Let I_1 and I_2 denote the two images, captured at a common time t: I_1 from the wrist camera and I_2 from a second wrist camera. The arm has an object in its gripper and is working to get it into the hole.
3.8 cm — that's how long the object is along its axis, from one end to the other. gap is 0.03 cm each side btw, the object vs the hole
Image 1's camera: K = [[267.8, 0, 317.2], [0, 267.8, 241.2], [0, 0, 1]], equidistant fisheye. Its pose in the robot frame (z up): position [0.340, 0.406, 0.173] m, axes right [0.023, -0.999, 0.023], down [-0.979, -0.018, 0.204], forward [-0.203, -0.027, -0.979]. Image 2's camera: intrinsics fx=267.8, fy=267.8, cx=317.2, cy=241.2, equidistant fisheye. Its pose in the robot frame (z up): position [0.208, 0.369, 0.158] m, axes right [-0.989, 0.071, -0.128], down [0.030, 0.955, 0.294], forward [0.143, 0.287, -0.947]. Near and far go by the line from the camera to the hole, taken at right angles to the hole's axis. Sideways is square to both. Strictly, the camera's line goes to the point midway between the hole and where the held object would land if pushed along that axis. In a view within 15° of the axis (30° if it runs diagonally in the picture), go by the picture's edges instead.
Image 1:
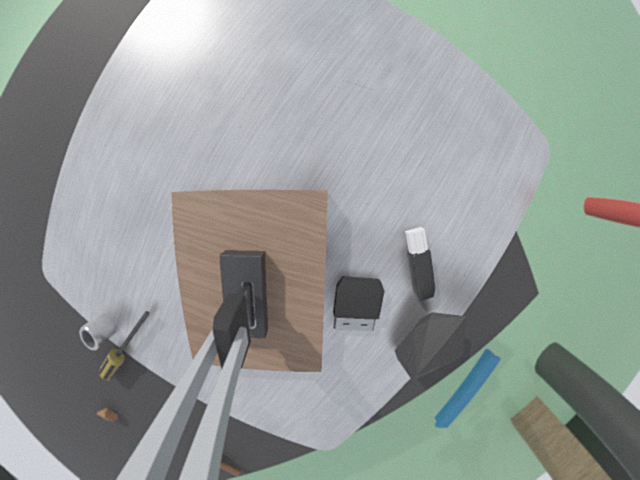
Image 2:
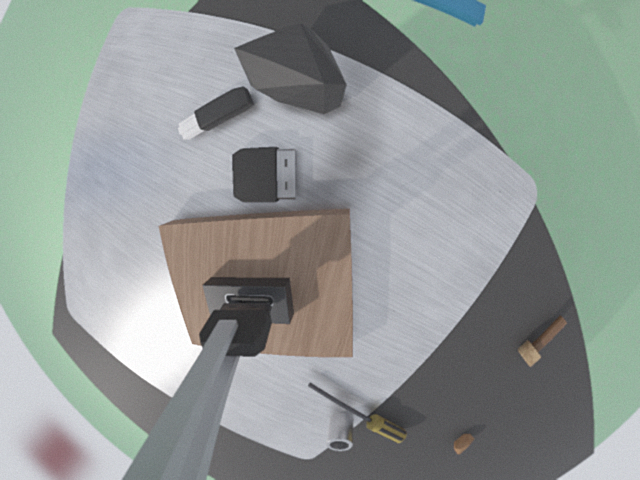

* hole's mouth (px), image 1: [248, 305]
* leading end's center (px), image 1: [244, 308]
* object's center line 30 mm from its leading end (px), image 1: [229, 341]
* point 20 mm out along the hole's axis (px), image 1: [241, 321]
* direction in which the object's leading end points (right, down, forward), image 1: [0.01, -0.32, 0.95]
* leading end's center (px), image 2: [246, 306]
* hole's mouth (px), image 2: [248, 300]
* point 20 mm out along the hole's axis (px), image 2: [235, 318]
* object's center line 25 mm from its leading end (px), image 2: [235, 332]
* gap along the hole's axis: 4.6 mm
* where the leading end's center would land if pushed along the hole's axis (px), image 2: [249, 302]
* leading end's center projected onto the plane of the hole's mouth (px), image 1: [246, 305]

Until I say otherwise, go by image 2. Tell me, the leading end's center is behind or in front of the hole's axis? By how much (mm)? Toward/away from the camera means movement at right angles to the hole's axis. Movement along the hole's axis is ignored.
behind, 1.3 mm

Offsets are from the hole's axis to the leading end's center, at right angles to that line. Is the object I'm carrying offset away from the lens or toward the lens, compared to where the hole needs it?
It's offset away from the lens.

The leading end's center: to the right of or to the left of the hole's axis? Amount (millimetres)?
right, 1.2 mm

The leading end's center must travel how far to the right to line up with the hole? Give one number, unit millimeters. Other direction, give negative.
-1.2

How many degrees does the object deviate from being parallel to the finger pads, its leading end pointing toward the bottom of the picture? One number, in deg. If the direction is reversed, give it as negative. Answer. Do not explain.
0.0
